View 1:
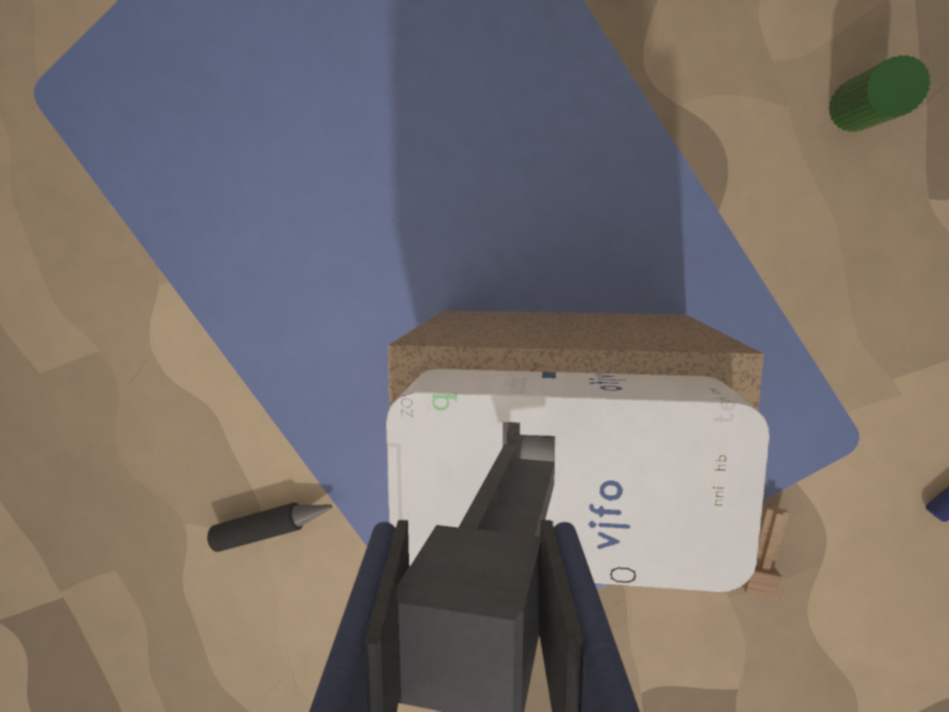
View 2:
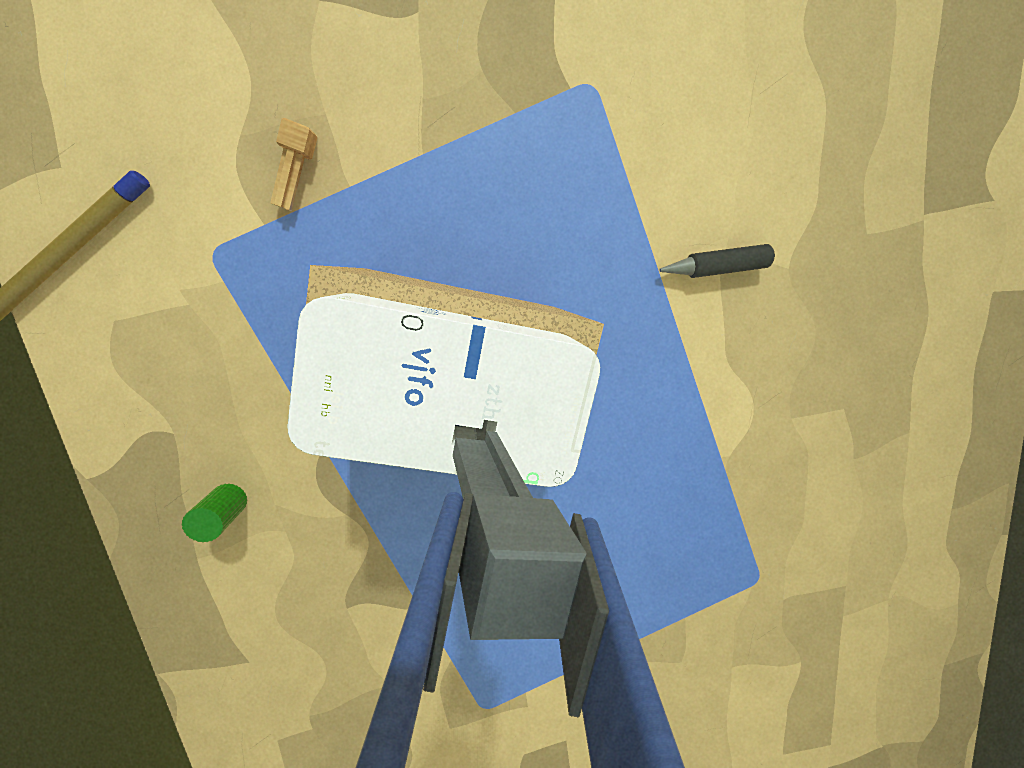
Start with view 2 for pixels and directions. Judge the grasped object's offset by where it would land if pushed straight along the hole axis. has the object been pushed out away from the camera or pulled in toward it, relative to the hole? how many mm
pulled in toward the camera, 1.3 mm
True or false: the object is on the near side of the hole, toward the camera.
True
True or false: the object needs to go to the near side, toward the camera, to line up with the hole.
False
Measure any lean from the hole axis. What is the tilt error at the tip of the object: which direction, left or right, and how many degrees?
Left, 6°
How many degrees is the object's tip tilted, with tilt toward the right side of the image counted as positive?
-6°
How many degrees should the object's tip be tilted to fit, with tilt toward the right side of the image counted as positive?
6°
